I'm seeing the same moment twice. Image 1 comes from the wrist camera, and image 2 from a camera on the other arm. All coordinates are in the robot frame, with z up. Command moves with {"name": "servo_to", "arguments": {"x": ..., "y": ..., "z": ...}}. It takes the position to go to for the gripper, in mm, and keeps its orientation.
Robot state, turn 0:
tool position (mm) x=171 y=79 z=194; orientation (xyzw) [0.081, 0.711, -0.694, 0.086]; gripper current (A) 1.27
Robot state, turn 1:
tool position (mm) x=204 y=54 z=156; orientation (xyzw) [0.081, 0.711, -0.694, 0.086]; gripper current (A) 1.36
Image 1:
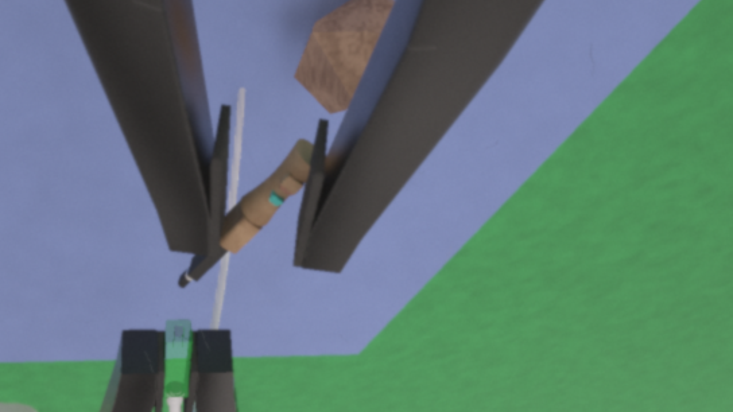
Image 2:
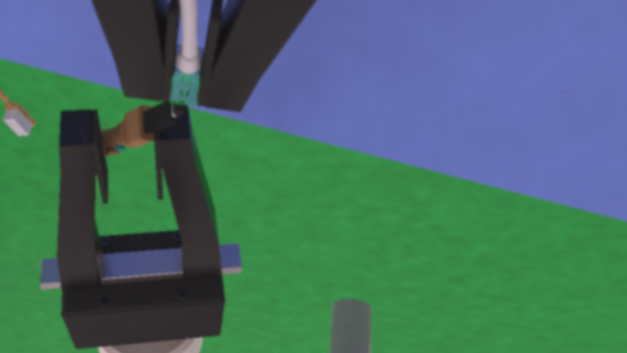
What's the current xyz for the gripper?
x=204 y=54 z=156
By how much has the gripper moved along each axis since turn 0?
x=33 y=-25 z=-38
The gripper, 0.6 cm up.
{"name": "servo_to", "arguments": {"x": 204, "y": 54, "z": 162}}
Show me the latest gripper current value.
1.36 A
